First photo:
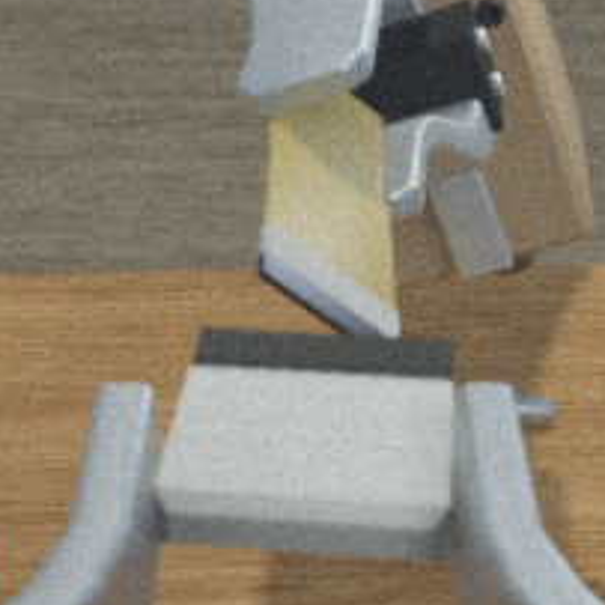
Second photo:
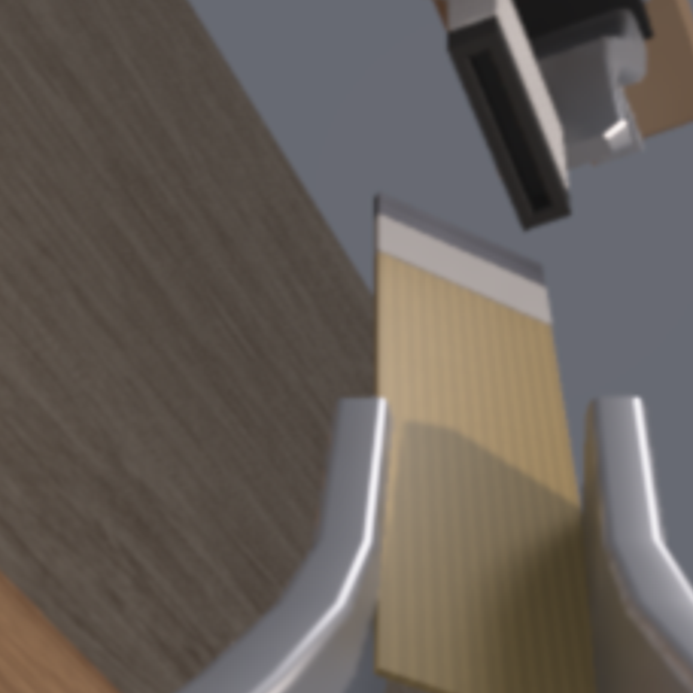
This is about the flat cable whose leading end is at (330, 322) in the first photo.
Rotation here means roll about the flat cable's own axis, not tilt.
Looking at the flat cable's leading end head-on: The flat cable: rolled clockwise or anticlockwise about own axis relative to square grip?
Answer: Anticlockwise

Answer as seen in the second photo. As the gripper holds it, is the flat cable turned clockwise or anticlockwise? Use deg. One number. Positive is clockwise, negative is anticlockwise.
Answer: 30
